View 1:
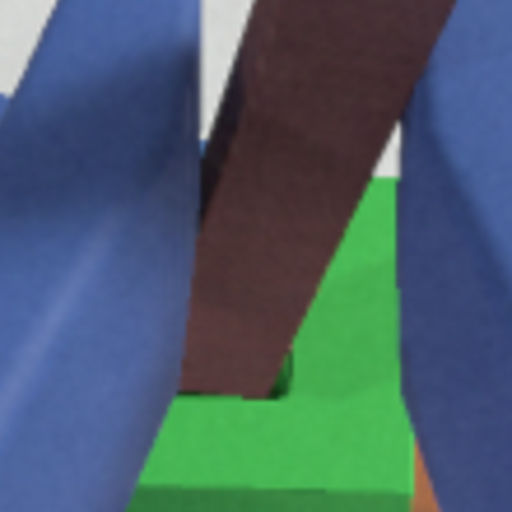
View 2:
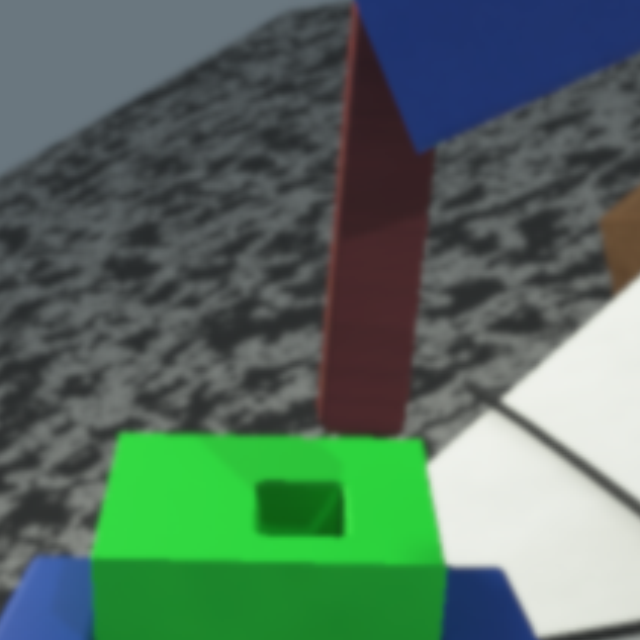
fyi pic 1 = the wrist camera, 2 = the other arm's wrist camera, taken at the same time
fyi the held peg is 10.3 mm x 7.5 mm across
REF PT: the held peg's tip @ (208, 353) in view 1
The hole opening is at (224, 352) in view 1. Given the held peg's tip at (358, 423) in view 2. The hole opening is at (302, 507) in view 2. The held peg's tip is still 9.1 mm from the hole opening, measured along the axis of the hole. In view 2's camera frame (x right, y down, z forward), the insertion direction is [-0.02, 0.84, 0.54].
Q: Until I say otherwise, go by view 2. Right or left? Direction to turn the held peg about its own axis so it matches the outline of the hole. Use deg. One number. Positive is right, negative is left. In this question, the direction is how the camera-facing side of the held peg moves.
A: 0
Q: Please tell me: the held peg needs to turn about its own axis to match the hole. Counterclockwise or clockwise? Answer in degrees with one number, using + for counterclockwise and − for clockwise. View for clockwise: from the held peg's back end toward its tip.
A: 0
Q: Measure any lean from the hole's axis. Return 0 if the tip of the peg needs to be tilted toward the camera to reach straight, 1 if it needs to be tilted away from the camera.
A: 1
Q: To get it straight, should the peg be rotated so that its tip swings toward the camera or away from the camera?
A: Away from the camera
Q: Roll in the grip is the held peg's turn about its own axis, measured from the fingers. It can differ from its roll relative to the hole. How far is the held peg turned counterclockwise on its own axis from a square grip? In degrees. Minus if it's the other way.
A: 0
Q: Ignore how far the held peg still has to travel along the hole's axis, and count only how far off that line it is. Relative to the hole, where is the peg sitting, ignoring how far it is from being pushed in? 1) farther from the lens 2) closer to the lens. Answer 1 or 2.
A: 2
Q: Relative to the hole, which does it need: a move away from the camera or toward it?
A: away
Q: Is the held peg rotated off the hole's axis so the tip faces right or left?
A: Left
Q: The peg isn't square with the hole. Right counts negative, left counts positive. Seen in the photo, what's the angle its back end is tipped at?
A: -3°
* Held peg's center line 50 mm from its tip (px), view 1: (334, 40)
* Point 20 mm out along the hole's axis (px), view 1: (222, 236)
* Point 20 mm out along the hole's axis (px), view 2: (309, 302)
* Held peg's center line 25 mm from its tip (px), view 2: (388, 132)
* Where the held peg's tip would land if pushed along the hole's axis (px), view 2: (353, 513)
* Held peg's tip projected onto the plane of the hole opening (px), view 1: (209, 402)
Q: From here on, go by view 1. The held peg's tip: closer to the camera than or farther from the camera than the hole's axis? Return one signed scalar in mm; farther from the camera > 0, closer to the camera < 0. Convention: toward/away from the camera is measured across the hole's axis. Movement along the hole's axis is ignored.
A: -4.8
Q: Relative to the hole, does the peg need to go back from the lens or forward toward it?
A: Back from the lens, 4.8 mm.
